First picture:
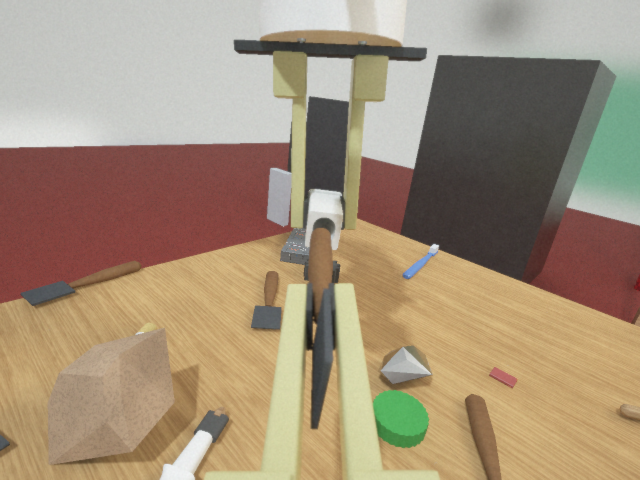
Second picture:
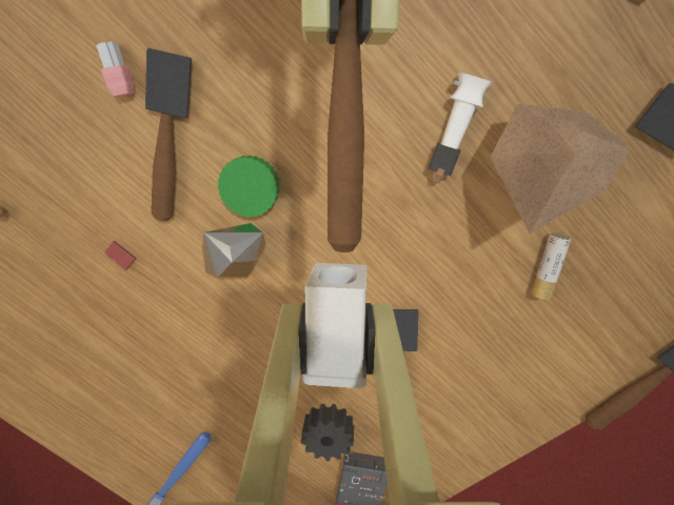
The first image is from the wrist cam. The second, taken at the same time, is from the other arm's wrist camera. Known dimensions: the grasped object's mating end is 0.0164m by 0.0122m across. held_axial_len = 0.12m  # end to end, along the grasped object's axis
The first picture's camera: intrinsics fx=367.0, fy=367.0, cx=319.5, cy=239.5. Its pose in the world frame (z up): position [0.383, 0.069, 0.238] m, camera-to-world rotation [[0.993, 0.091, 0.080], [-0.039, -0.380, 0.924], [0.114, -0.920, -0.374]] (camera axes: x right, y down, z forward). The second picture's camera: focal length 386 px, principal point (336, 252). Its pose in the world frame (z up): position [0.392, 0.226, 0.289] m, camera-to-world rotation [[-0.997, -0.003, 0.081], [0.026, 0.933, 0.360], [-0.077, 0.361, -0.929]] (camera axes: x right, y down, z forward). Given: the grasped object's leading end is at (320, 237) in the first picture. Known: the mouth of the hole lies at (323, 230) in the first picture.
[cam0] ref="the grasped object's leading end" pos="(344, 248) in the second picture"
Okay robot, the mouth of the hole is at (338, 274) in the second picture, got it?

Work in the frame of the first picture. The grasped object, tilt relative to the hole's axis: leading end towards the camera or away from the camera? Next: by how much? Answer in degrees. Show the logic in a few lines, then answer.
Leading end at (320, 237)
50 mm back along its center line: (320, 280)
If it were straight, that would be at (320, 280)
The difference has a component of 0.7 px towards the camera
At about 1.77 px/mm, that's 0.7 / 1.77 = 0.4 mm
Its back end leans asin(0.4 / 50) = 0° that way
Answer: 0°
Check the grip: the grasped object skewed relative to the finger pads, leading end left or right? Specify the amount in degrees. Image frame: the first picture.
0°
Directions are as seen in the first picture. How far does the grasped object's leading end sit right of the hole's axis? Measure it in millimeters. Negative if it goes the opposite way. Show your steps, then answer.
Leading end at (320, 237), hole at (323, 230)
Gap along the axis ≈ 10.7 mm
Pushed straight in, it lands at (320, 230)
Its miss has a component of 3.4 px left
Scale that way ≈ 1.58 px/mm
Offset = 3.4 / 1.58 = 2.2 mm
Answer: -2.2
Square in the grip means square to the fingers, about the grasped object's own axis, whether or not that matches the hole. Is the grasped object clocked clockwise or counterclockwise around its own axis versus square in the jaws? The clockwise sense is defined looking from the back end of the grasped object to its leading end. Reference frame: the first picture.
clockwise
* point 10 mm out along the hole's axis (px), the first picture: (323, 237)
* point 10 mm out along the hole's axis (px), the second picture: (338, 249)
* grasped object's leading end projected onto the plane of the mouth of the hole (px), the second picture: (343, 275)
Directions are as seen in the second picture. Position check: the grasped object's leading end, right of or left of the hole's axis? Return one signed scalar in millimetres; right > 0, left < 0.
2.2
